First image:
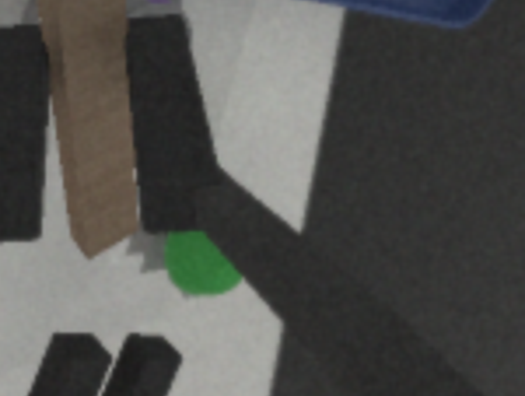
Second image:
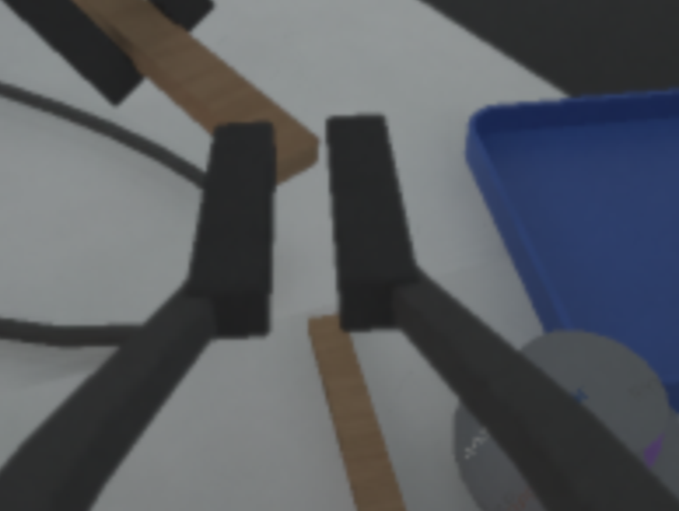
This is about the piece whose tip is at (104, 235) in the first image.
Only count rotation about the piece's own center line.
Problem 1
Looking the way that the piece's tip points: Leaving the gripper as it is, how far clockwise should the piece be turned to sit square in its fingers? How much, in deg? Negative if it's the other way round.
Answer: 31
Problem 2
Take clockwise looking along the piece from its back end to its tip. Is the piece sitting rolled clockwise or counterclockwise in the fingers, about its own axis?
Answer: counterclockwise
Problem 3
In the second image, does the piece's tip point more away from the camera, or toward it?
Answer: toward
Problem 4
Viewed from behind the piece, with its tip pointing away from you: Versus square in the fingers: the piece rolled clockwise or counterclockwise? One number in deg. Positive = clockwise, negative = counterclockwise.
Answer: -31
